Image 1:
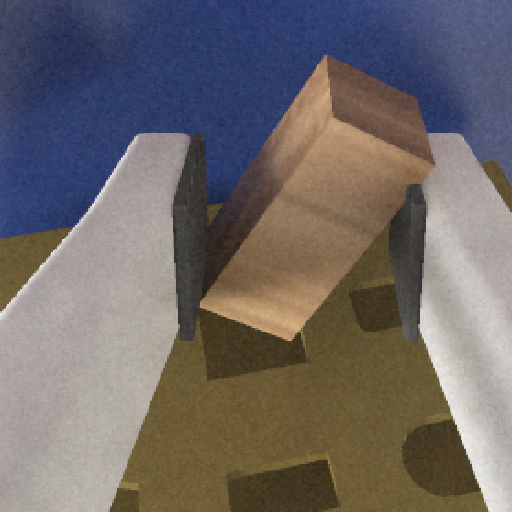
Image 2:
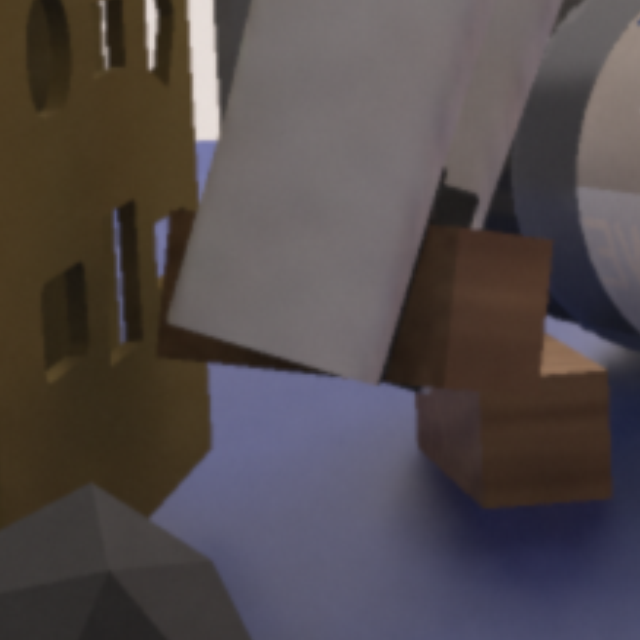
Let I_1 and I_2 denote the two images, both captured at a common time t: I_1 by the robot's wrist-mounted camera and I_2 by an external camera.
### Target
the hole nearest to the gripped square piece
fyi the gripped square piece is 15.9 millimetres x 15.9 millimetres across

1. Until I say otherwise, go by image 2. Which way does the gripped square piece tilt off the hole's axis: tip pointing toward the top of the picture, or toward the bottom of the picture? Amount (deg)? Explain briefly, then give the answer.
Tip at x=211, y=288
30 mm back along its center line: x=431, y=307
If it were straight, that would be at x=488, y=281
The difference has a component of 23.5 px toward the bottom of the picture
At about 9.6 px/mm, that's 23.5 / 9.6 = 2.4 mm
Its back end leans asin(2.4 / 30) = 5° that way, so its tip points toward the top of the picture
Answer: up, 5 degrees

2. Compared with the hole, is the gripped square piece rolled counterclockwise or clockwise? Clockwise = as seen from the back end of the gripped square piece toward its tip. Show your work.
Across its tip, its midline runs from x=204, y=361 to x=218, y=215
Matched to the hole, that would run from x=215, y=360 to x=208, y=216
So it's rolled about 12° clockwise
Answer: clockwise

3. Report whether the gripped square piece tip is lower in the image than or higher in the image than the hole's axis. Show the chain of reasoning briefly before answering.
Tip at x=211, y=288, hole at x=123, y=280
Gap along the axis ≈ 9.8 mm
Pushed straight in, it lands at x=124, y=290
Its miss has a component of 10.0 px toward the bottom of the picture
Scale that way ≈ 9.11 px/mm
Offset = 10.0 / 9.11 = 1.1 mm
Answer: lower

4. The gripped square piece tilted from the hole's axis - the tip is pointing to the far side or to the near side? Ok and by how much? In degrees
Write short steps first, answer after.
If it were straight, the gripped square piece would be seen about 79° from end-on
It's seen about 48° from end-on
Its back end leans 79 - 48 = 31° to the near side, so its tip points to the far side
Answer: far side, 31 degrees

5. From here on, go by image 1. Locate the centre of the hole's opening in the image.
x=250, y=327

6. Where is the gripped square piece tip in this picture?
x=246, y=284

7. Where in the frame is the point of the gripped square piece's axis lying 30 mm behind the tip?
x=345, y=151

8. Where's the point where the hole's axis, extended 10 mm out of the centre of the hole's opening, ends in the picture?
x=248, y=289

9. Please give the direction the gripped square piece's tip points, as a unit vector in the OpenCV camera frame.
[-0.50, 0.75, 0.44]

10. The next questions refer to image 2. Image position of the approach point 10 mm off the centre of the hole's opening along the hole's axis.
x=212, y=278

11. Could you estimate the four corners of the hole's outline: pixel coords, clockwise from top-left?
x=102, y=216, x=134, y=198, x=143, y=341, x=111, y=366

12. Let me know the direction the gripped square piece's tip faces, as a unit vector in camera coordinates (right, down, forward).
[-0.71, -0.07, 0.70]

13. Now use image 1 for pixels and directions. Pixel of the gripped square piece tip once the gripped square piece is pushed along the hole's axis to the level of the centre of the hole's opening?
x=248, y=321

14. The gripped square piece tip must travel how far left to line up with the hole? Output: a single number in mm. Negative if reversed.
-0.3

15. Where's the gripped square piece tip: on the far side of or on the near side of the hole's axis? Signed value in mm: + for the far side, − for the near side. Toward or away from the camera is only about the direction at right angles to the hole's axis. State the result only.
1.1
